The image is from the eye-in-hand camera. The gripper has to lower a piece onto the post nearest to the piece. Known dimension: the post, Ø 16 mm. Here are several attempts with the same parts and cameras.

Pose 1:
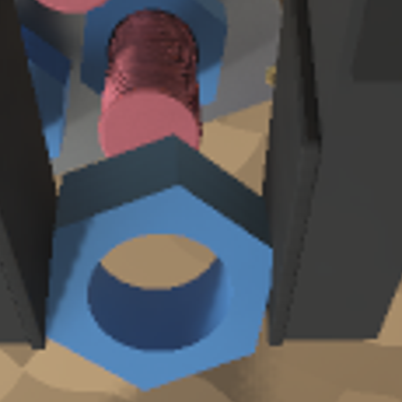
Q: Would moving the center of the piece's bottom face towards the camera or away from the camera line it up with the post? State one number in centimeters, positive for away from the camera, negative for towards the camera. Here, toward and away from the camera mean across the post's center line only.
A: -0.2

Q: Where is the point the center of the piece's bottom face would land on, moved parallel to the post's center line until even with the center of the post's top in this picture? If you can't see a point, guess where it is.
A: [158, 152]

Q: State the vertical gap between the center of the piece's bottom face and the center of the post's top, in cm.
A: 2.5 cm

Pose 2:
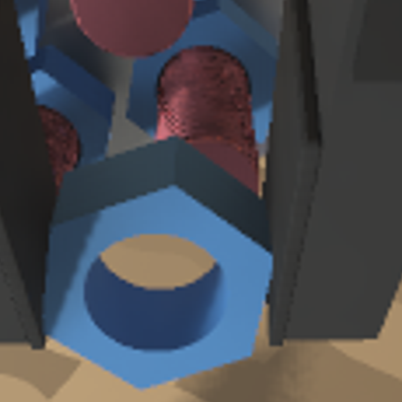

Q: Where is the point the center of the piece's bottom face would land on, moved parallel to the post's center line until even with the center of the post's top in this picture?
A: [162, 188]

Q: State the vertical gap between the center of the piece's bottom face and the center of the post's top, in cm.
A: 1.3 cm
